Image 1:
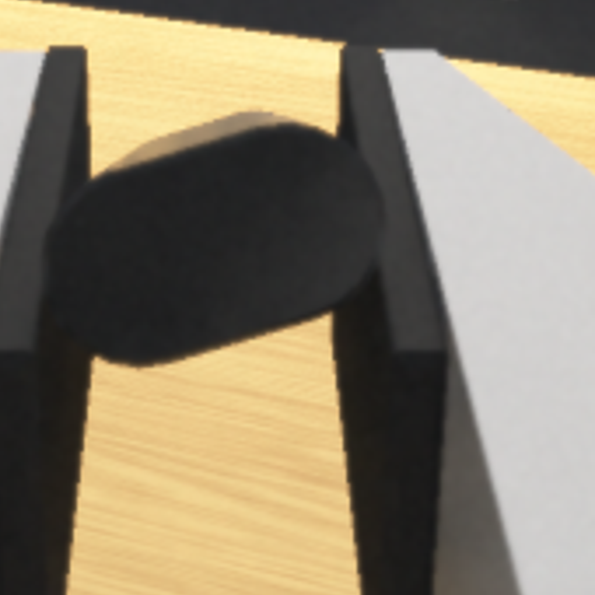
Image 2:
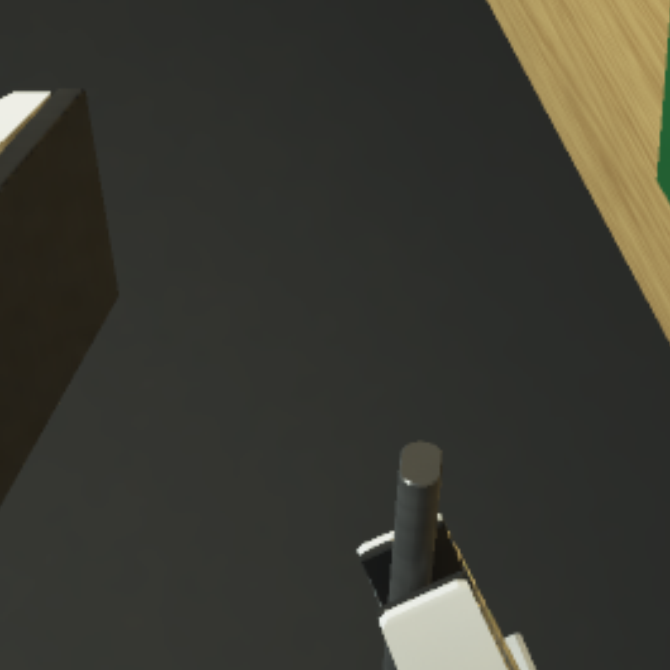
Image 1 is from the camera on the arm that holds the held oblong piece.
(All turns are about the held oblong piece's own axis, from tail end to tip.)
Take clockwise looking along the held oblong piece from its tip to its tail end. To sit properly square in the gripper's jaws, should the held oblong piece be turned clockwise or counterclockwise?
Counterclockwise
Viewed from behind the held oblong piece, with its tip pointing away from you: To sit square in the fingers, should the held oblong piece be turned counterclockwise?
No
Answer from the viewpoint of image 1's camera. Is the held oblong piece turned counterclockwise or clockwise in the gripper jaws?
Counterclockwise
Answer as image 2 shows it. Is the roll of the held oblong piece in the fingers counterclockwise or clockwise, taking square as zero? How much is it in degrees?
17° clockwise
